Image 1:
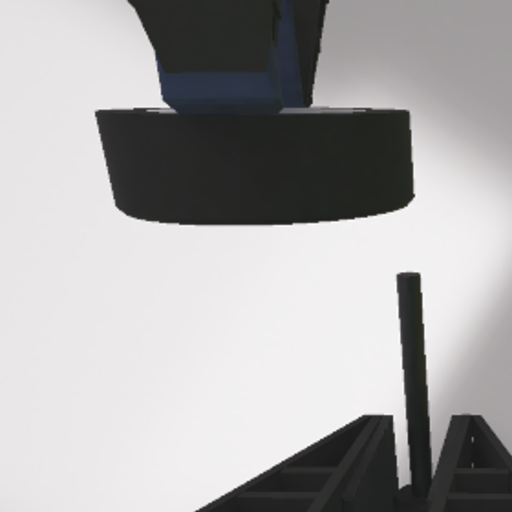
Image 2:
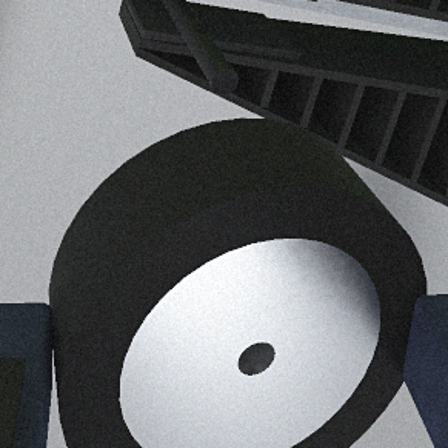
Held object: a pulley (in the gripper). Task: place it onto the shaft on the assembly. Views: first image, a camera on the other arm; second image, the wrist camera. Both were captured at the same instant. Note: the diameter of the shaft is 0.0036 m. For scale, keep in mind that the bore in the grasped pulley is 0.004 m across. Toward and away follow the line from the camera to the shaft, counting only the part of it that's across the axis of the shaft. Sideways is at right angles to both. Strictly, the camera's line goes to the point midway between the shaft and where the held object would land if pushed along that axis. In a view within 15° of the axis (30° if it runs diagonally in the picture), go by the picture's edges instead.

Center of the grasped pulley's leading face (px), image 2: (215, 263)
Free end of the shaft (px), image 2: (225, 81)
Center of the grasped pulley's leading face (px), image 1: (273, 204)
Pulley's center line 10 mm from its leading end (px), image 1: (262, 126)
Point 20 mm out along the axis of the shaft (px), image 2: (294, 188)
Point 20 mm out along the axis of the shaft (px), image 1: (398, 124)
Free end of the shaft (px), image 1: (408, 274)
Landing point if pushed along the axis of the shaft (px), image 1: (282, 274)
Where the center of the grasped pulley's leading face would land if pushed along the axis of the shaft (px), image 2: (192, 205)
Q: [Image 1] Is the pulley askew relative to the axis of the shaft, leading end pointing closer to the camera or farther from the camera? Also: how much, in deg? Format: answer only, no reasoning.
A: Farther, 1.4°
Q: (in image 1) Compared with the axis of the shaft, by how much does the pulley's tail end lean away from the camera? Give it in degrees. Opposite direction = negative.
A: -1.4
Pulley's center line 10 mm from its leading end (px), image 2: (248, 340)
